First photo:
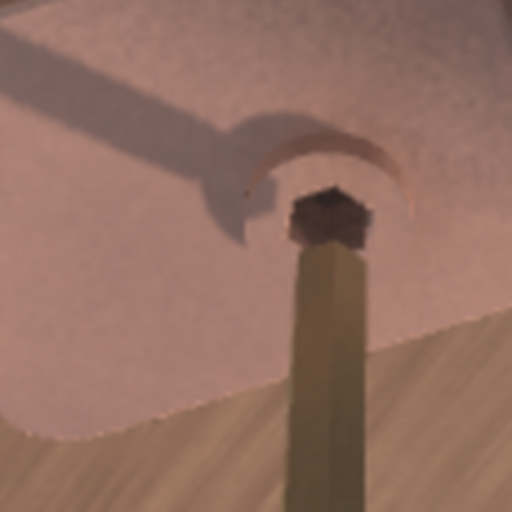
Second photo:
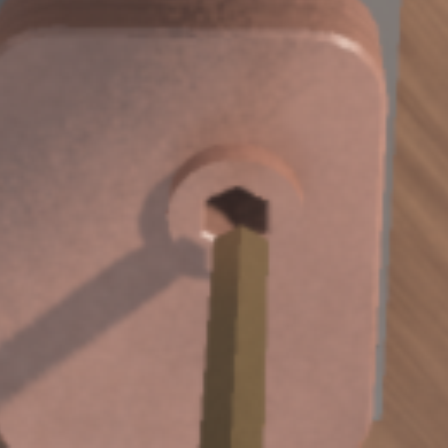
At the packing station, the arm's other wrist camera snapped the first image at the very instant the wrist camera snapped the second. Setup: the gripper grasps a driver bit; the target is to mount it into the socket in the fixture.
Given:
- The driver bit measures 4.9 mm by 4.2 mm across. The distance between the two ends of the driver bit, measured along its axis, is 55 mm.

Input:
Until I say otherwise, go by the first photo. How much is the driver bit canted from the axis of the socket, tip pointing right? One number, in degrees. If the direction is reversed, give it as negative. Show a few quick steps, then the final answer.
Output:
Tip at (330, 270)
10 mm back along its center line: (326, 377)
If it were straight, that would be at (326, 382)
The difference has a component of 0.2 px right
At about 17.44 px/mm, that's 0.2 / 17.44 = 0.0 mm
Its rear end leans asin(0.0 / 10) = 0° that way
So: 0
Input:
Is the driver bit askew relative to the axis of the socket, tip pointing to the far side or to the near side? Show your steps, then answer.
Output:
Tip at (330, 270)
10 mm back along its center line: (326, 377)
If it were straight, that would be at (326, 382)
The difference has a component of 5.3 px to the near side
At about 14.46 px/mm, that's 5.3 / 14.46 = 0.4 mm
Its rear end leans asin(0.4 / 10) = 2° that way, so its tip points to the far side
So: far side
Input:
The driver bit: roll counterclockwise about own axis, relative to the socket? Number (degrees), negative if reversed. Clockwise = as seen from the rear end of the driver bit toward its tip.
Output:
0
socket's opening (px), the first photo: (328, 226)
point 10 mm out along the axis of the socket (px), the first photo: (324, 332)
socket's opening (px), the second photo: (235, 218)
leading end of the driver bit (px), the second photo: (240, 250)
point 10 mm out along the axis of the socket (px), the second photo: (236, 303)
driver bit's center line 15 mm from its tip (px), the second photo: (234, 387)
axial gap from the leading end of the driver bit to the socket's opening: 3.9 mm
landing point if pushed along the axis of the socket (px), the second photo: (240, 217)
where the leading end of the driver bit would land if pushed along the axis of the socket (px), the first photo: (331, 230)
